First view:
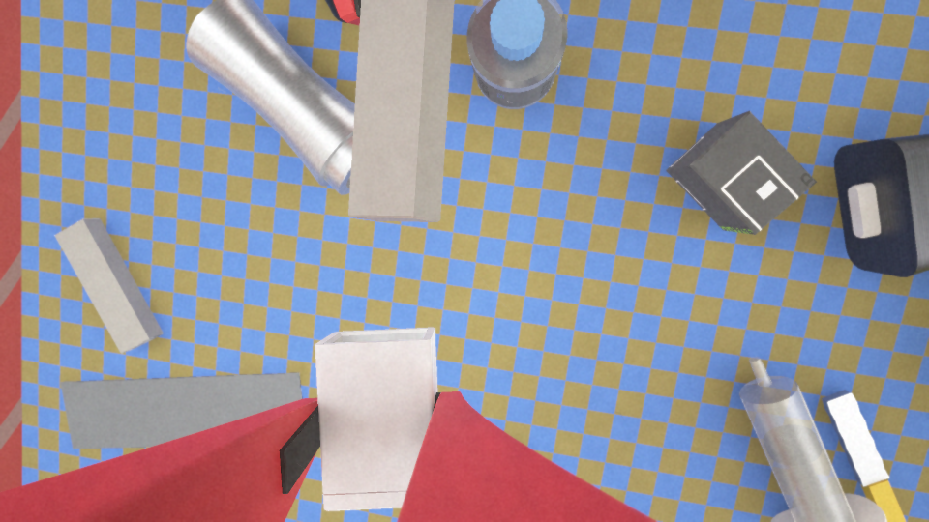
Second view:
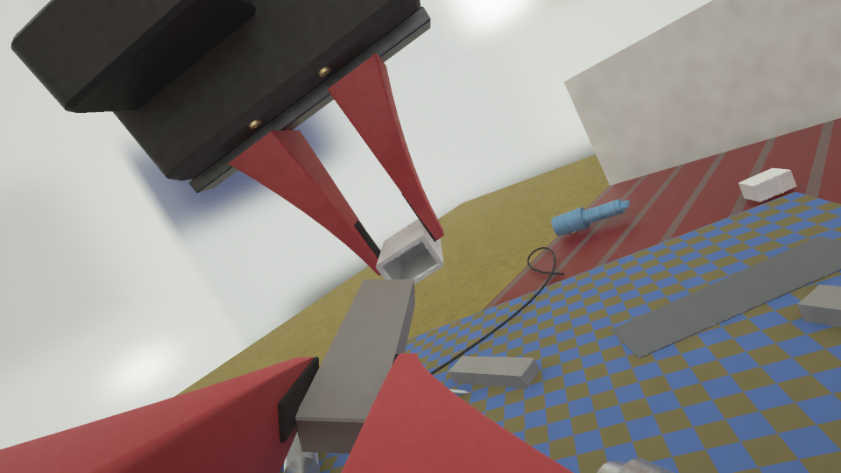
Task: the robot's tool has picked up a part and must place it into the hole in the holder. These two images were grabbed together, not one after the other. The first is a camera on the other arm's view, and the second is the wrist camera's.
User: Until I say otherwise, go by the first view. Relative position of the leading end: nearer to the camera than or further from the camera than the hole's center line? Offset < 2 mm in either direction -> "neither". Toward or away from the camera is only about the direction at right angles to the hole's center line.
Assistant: Nearer

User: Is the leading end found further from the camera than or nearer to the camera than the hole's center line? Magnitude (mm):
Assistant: Nearer, 4.4 mm

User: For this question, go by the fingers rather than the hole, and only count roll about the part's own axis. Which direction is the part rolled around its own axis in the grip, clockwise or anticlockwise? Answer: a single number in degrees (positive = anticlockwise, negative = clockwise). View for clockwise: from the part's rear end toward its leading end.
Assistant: 0

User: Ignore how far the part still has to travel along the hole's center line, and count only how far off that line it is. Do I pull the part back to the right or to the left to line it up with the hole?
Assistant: left

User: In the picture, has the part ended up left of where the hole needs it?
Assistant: No

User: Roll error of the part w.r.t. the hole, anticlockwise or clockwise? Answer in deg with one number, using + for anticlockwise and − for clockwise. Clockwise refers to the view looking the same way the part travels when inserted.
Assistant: -31

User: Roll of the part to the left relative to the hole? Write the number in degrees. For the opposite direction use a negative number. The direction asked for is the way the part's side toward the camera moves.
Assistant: 31

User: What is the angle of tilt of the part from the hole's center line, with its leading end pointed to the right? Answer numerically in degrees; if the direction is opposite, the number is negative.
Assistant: -6

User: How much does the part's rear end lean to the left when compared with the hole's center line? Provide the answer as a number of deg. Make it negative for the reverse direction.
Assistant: -6
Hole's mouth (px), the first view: (378, 335)
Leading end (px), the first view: (393, 219)
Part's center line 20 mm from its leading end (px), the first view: (399, 129)
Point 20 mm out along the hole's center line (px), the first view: (374, 248)
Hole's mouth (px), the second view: (409, 265)
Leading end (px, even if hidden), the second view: (389, 290)
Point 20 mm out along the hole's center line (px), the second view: (408, 284)
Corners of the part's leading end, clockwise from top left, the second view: (365, 280), (412, 279), (414, 301), (367, 301)
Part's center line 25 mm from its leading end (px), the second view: (376, 328)
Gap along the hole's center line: 26.2 mm
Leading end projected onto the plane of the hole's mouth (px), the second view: (394, 265)
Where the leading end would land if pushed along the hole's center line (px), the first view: (399, 337)

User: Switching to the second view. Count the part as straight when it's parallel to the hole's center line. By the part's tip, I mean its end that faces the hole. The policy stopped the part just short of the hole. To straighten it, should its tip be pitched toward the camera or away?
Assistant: Its tip should be pitched away from the camera.

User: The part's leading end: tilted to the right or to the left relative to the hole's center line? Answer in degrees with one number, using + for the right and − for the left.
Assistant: 4
